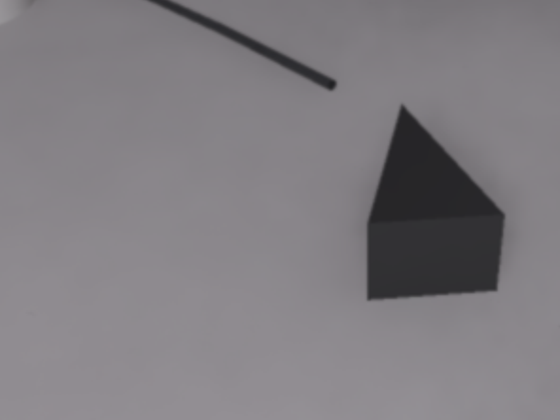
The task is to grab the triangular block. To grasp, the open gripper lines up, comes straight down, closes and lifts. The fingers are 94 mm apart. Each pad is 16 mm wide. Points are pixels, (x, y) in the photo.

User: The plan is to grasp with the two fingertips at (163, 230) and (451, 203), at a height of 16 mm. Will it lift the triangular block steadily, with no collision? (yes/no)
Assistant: no
